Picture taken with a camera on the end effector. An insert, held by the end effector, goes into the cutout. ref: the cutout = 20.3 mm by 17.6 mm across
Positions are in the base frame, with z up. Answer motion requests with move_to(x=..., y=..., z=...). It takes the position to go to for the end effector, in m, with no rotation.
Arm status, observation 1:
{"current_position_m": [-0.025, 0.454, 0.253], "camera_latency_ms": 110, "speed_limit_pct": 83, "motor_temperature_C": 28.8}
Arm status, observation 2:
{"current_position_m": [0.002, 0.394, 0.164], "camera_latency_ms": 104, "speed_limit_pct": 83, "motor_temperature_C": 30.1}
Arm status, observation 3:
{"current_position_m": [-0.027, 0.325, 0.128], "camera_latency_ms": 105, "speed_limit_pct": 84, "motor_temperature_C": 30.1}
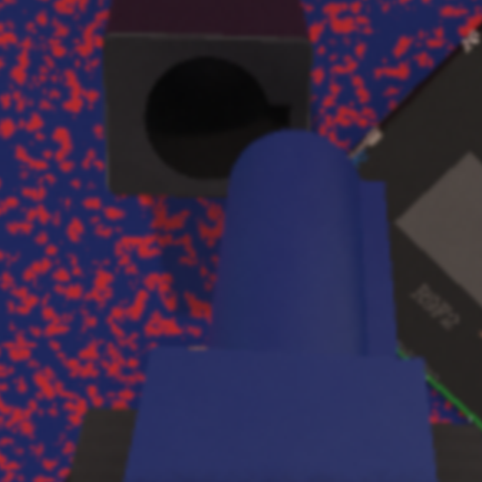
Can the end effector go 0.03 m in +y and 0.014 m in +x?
move_to(x=-0.013, y=0.355, z=0.128)

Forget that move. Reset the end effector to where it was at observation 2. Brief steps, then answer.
Now at [-0.027, 0.325, 0.128]
Move by [0.029, 0.069, 0.036]
x: -0.027 + 0.029 = 0.002
y: 0.325 + 0.069 = 0.394
z: 0.128 + 0.036 = 0.164
Answer: move_to(x=0.002, y=0.394, z=0.164)

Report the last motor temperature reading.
30.1 C
